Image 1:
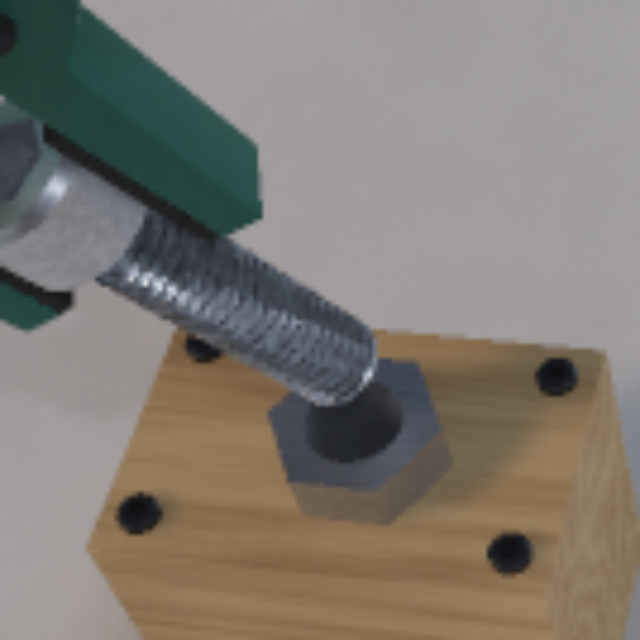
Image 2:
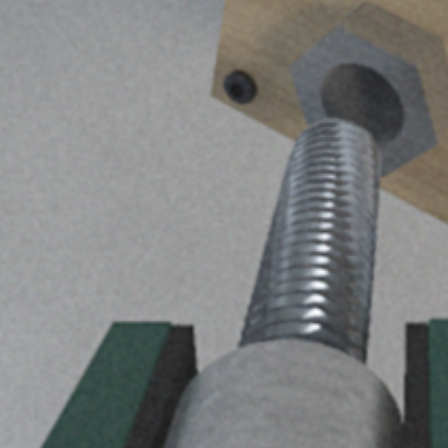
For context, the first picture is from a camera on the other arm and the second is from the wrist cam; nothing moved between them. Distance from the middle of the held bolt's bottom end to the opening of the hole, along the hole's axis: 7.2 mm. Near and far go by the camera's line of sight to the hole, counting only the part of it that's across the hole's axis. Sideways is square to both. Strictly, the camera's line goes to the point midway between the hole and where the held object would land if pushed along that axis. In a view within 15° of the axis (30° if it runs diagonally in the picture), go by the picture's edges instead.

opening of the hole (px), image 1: [354, 420]
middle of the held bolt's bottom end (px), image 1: [342, 364]
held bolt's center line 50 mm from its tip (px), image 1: [47, 189]
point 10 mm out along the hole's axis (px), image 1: [336, 374]
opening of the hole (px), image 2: [361, 104]
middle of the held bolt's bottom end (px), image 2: [336, 157]
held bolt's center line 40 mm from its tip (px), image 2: [296, 393]
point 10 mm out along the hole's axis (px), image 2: [324, 147]
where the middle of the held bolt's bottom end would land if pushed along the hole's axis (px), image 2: [362, 127]
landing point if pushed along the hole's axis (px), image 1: [354, 397]
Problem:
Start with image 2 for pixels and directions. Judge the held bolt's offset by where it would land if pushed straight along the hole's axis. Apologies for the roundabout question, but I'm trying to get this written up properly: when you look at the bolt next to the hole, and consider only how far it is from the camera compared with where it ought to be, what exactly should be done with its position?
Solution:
Move it closer to the camera
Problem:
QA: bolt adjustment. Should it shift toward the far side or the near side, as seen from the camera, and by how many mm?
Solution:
Near side, 3.1 mm
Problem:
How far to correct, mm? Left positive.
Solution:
2.0 mm
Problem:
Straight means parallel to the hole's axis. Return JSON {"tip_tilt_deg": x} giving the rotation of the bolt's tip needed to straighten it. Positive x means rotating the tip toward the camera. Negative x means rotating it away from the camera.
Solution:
{"tip_tilt_deg": 21.6}
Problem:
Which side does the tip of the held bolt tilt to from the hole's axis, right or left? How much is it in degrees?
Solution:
left, 15.0°
